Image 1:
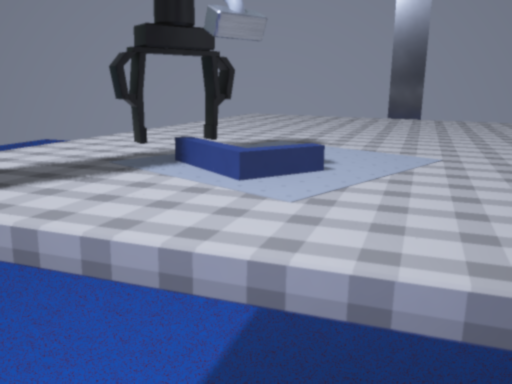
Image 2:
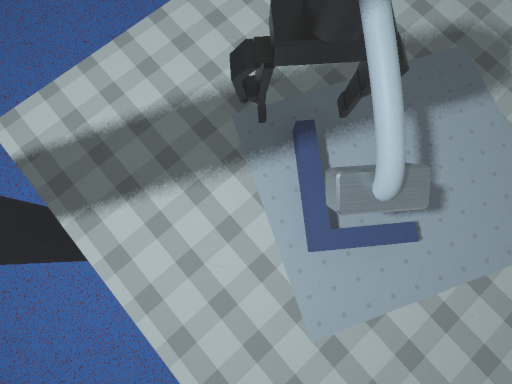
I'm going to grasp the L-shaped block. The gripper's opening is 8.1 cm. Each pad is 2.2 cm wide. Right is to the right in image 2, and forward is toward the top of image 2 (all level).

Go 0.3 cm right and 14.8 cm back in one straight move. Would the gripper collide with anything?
Yes
